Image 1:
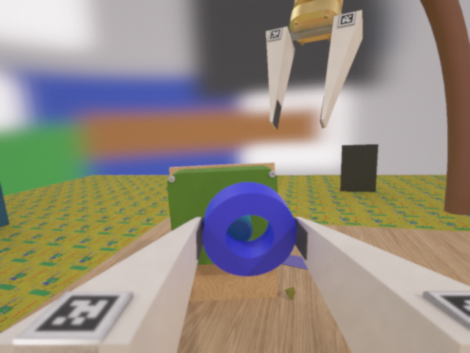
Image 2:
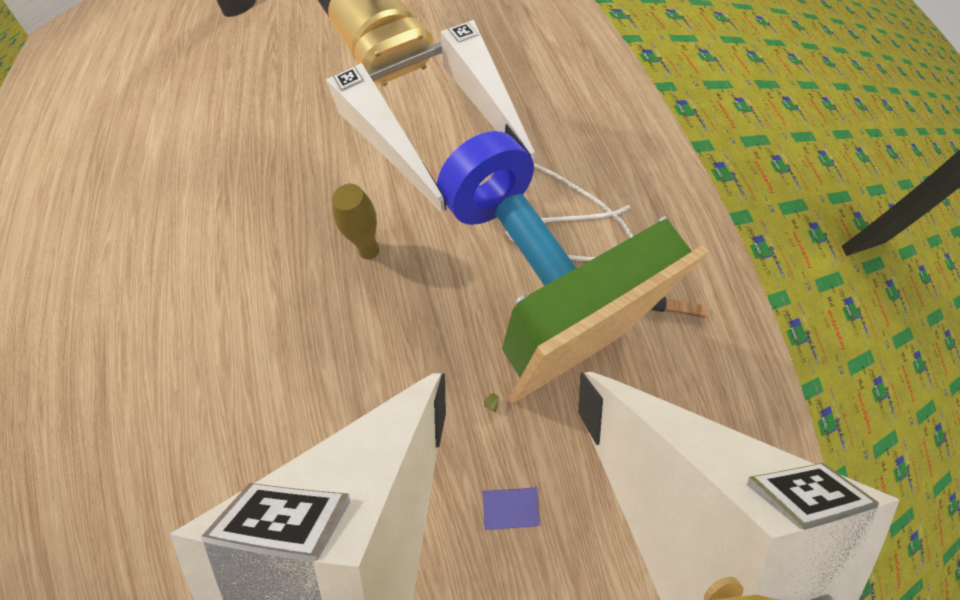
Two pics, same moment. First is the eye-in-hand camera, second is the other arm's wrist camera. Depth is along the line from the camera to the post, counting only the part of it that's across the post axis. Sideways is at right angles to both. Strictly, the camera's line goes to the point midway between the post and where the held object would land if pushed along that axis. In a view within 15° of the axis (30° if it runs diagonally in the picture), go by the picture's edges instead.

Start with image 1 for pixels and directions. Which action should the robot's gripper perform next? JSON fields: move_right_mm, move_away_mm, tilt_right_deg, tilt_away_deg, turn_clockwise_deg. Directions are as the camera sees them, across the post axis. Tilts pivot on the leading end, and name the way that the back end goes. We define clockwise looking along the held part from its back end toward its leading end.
{"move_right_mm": -6.8, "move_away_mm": 9.7, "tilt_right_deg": -1, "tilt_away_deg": -8, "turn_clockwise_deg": 0}
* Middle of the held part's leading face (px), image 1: (246, 222)
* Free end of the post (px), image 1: (238, 232)
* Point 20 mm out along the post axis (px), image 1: (239, 243)
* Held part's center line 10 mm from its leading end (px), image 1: (248, 229)
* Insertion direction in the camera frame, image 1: [-0.01, -0.18, 0.98]
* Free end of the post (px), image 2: (508, 203)
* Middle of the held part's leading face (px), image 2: (495, 189)
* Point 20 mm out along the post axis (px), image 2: (492, 181)
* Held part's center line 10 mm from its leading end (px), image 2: (486, 179)
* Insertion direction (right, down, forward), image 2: [0.51, 0.81, -0.29]
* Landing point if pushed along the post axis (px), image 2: (501, 198)
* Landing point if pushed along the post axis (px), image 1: (245, 218)
